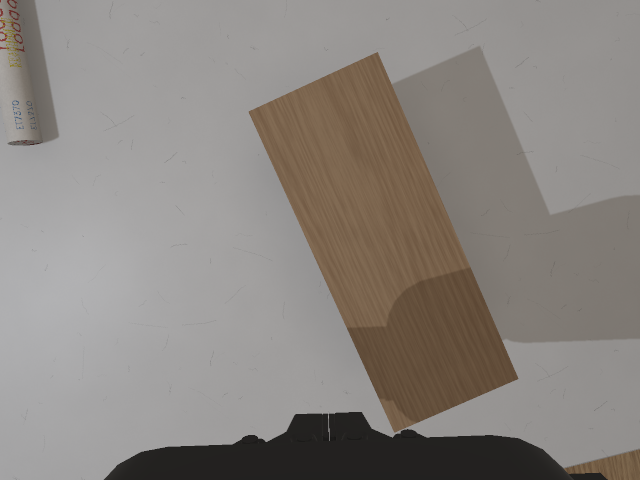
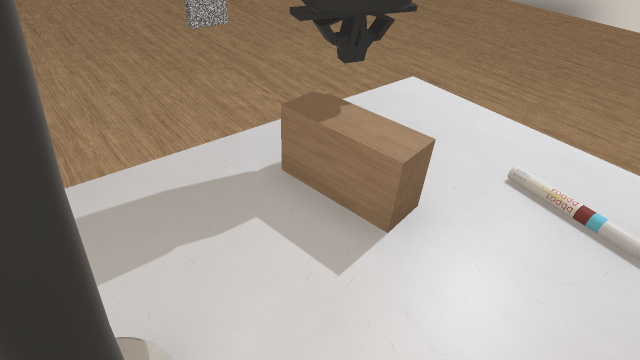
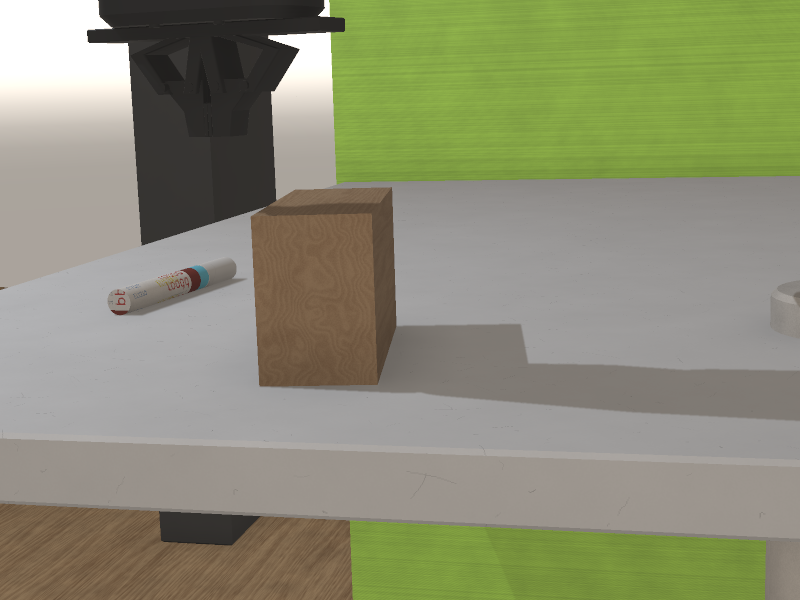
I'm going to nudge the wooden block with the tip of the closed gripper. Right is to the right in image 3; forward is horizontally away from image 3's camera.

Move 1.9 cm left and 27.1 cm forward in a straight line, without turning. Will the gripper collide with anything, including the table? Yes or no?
No
